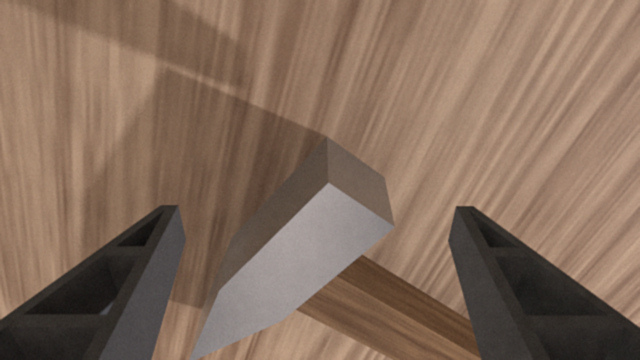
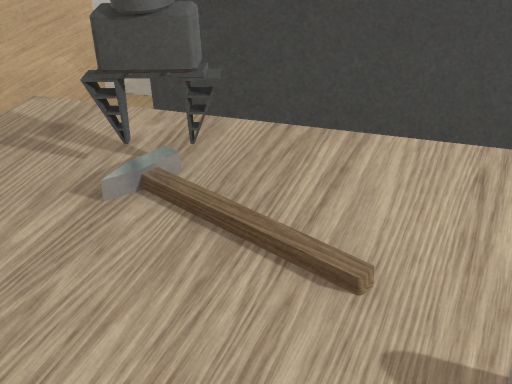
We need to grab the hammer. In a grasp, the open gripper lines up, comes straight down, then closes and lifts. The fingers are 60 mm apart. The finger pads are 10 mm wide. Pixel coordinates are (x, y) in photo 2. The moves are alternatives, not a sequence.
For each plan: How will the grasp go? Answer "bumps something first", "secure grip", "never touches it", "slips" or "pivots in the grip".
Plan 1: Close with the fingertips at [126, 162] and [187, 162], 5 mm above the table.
slips
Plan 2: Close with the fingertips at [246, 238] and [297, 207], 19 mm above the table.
never touches it
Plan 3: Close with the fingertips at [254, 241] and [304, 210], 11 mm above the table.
pivots in the grip
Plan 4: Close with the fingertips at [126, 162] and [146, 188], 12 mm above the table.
secure grip
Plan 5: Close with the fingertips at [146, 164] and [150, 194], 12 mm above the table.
bumps something first
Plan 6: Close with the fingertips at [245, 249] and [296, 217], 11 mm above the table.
pivots in the grip
